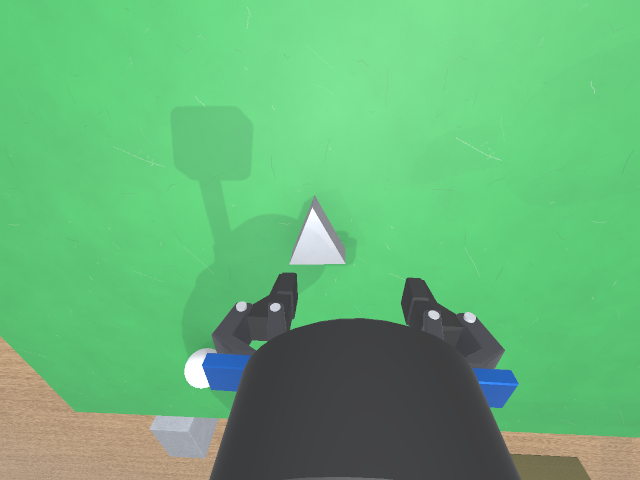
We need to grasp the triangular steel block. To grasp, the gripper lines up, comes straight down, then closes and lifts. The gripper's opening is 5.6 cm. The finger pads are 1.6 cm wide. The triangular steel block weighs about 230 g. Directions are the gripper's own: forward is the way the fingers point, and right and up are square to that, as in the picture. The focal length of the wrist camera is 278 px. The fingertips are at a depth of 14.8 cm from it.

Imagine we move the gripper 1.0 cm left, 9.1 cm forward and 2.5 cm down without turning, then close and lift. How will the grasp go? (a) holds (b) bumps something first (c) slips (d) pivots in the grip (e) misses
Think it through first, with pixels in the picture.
Open fingertips: (300, 236) and (366, 238)
Their height above the table: 0.6 cm
Way in: a finger hits the triangular steel block at (297, 256).
Answer: b
